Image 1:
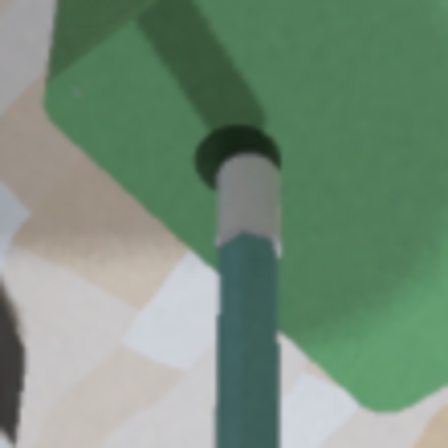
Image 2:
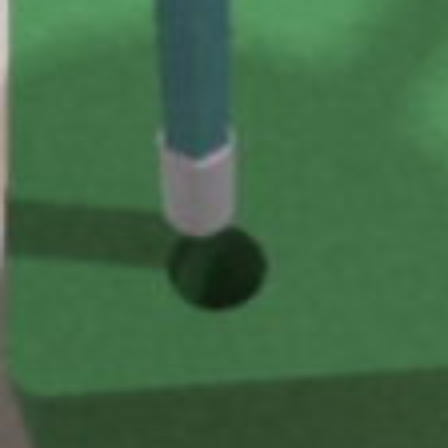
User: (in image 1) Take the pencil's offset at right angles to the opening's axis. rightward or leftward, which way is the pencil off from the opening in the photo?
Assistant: rightward
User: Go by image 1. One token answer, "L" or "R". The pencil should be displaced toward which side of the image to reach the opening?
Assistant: L
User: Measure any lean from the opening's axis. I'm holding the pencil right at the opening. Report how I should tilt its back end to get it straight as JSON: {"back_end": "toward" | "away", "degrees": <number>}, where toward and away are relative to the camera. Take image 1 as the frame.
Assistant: {"back_end": "toward", "degrees": 2}
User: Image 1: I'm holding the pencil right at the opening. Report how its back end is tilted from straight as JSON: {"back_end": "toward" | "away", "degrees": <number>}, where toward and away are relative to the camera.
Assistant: {"back_end": "away", "degrees": 2}
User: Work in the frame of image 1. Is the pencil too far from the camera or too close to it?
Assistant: Too close to the camera, by 2.8 mm.
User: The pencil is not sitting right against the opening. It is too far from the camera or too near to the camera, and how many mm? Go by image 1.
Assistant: Too near to the camera, by 2.8 mm.
